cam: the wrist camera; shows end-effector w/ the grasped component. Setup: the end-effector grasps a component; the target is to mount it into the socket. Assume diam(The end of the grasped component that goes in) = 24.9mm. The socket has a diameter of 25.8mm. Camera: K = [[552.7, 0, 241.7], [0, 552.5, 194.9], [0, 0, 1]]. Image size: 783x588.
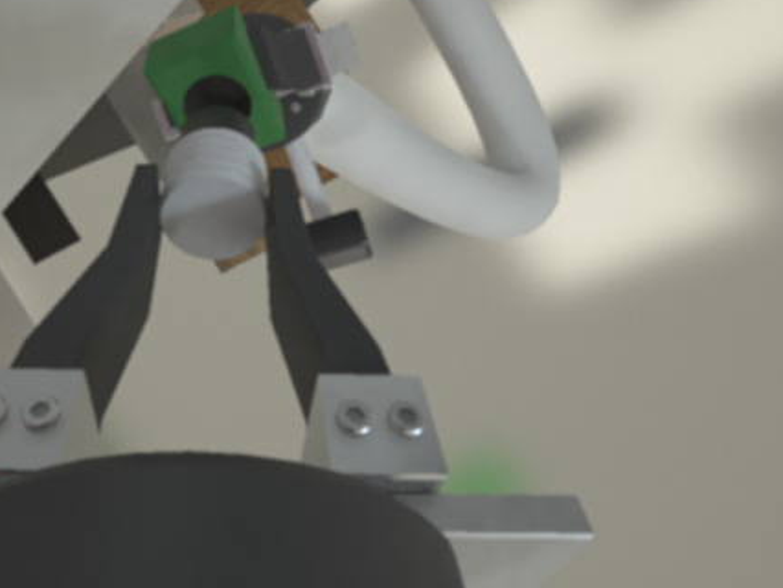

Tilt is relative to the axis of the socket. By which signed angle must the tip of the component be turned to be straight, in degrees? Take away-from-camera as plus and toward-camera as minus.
-3°

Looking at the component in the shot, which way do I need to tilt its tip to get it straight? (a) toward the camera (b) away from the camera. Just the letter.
a

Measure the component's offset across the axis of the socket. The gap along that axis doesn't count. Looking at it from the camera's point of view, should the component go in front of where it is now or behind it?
behind
